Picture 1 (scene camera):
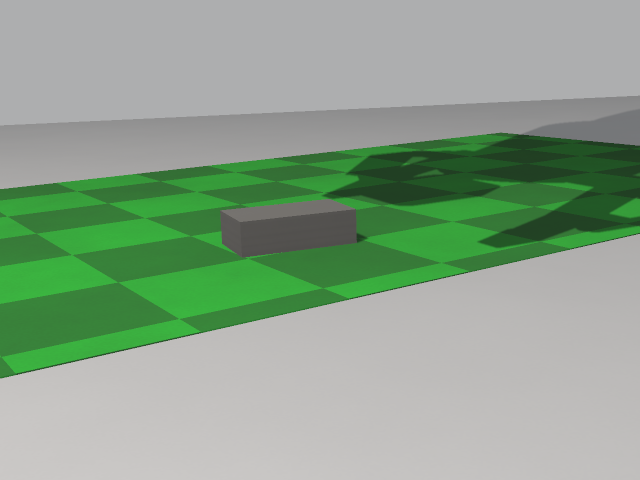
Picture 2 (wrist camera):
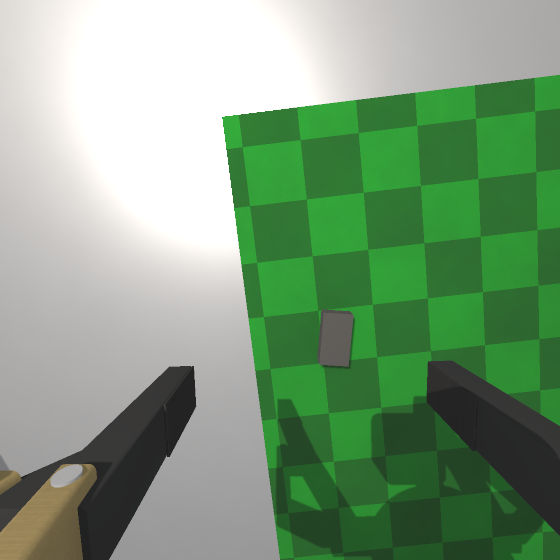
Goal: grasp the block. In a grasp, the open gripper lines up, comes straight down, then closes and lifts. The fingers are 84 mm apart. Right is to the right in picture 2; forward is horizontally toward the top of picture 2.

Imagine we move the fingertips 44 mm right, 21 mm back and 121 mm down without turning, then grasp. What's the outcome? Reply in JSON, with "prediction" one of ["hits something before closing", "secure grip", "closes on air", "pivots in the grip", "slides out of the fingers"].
{"prediction": "secure grip"}

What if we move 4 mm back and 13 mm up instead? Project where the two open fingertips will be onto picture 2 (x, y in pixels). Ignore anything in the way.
(183, 418) and (446, 413)

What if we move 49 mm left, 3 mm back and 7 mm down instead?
(75, 384) and (290, 380)

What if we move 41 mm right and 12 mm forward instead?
(308, 353) and (543, 348)

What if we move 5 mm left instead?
(180, 386) and (412, 381)

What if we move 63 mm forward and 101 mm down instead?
(235, 228) and (357, 225)

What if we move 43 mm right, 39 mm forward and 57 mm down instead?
(302, 267) and (456, 264)

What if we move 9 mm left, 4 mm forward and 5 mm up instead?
(164, 381) and (408, 376)
